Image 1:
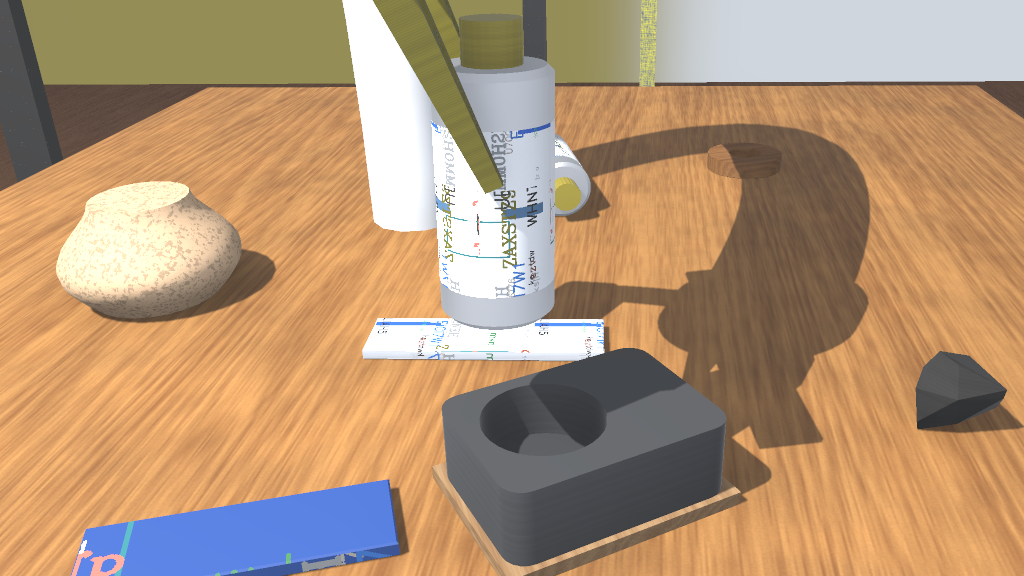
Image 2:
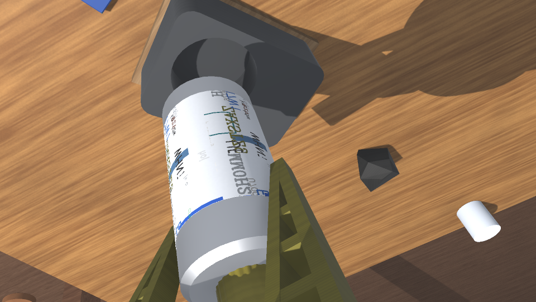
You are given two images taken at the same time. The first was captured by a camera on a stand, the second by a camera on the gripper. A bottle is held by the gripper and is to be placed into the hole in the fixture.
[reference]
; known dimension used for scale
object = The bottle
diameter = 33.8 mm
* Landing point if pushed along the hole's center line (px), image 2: [198, 59]
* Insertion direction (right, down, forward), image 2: [-0.22, -0.67, 0.71]
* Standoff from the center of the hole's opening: 39 mm
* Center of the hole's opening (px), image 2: [215, 77]
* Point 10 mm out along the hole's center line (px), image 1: [542, 390]
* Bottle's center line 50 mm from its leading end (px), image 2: [232, 214]
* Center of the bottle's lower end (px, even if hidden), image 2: [207, 111]
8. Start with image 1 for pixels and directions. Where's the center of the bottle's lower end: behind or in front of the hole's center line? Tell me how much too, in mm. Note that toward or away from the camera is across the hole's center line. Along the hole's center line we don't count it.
Behind, 1 mm
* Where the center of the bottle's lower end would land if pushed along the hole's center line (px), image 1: [503, 418]
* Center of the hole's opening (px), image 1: [543, 417]
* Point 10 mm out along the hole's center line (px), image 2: [217, 89]
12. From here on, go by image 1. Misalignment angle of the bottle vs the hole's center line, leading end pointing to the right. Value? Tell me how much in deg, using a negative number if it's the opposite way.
-1.3
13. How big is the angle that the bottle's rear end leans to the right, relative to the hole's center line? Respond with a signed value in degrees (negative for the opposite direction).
1.3
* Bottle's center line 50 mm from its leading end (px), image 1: [494, 144]
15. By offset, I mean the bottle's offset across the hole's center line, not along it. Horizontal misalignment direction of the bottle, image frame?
left
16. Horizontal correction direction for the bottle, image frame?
right
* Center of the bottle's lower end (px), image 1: [498, 307]
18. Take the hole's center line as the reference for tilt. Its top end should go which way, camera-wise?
Toward the camera.
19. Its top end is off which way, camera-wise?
Away from the camera.
